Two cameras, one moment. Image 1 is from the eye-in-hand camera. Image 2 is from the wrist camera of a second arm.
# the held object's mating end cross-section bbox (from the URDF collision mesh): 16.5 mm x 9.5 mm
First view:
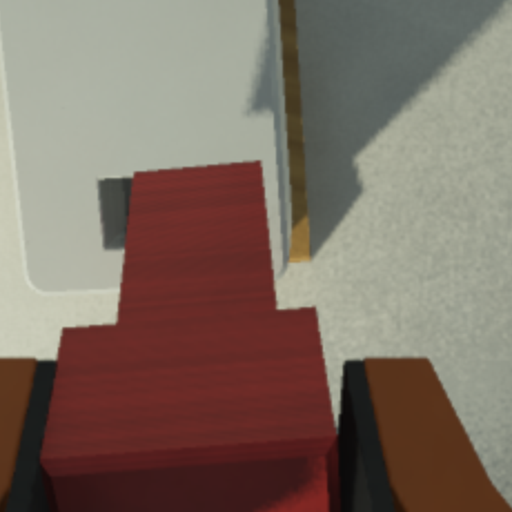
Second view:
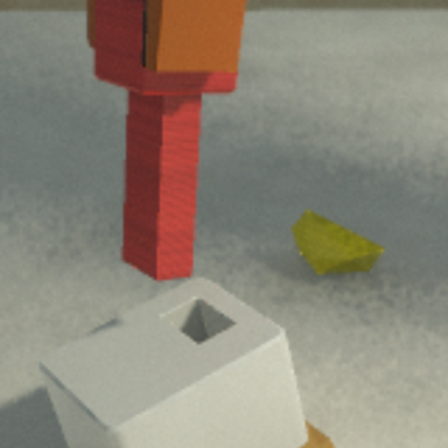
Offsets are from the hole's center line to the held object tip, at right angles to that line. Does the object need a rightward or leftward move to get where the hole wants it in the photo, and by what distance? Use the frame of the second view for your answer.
Rightward, 6.3 mm
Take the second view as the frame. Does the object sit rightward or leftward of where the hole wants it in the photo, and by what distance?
Leftward, 6.3 mm
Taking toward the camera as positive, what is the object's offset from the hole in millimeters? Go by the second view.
-5.4 mm
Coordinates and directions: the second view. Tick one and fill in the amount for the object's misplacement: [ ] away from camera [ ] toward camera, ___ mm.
Away from camera, 5.4 mm
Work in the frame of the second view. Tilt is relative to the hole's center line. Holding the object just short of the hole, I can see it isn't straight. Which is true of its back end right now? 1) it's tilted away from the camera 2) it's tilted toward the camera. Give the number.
1
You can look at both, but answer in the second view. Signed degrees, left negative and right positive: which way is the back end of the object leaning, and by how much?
+17°
